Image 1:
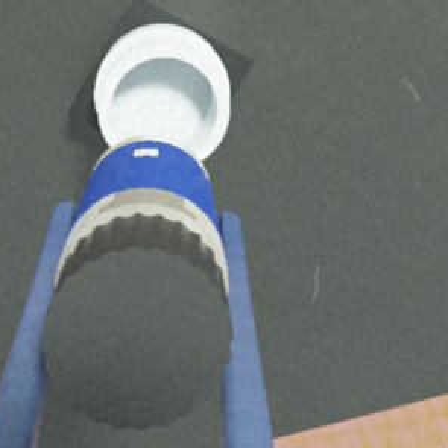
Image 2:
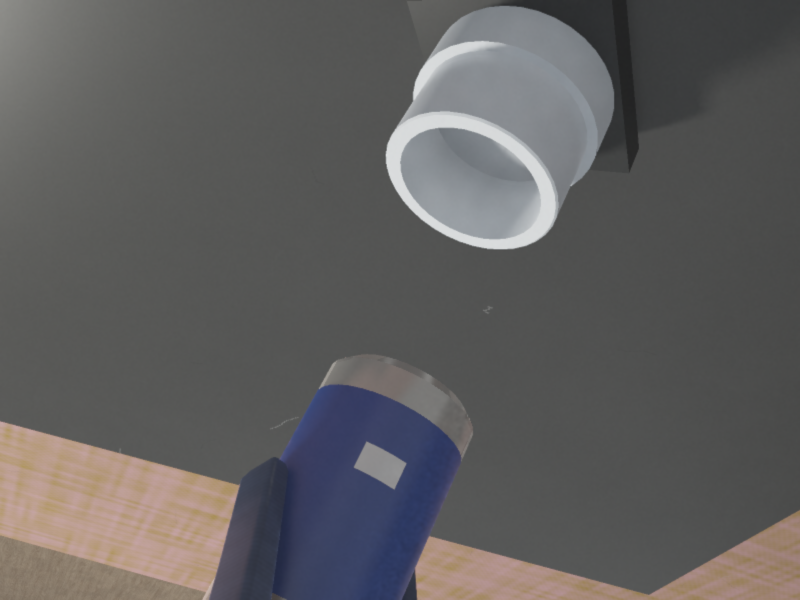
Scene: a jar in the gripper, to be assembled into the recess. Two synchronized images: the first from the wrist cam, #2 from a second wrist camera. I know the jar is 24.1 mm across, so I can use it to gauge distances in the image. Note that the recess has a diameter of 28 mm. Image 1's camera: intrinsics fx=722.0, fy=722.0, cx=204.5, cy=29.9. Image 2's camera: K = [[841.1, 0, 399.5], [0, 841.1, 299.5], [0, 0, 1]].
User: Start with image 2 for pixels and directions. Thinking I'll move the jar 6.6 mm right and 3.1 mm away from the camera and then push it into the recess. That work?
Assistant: No. That move goes the wrong way. Tilt the jar's back end 3 deg toward the camera, pivoting on its leading end. Shift the jar 6.6 mm left and 3.1 mm away from the camera. Then guide it straight in.
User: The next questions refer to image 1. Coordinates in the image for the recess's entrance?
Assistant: (164, 109)
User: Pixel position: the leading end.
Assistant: (149, 191)
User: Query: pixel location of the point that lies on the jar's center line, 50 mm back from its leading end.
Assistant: (140, 310)
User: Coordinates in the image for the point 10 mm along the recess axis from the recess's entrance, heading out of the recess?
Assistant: (165, 119)
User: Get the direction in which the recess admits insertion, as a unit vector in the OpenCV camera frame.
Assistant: [-0.08, -0.12, 0.99]
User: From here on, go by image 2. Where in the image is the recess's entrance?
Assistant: (468, 186)
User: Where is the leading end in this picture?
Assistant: (405, 392)
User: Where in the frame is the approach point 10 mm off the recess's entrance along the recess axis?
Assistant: (448, 224)
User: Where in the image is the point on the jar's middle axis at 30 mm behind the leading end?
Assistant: (316, 573)
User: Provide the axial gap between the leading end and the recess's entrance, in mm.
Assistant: 44.9 mm
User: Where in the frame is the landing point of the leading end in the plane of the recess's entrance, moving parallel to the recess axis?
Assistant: (505, 193)
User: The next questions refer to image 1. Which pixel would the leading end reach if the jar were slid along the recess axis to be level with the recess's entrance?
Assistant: (148, 132)
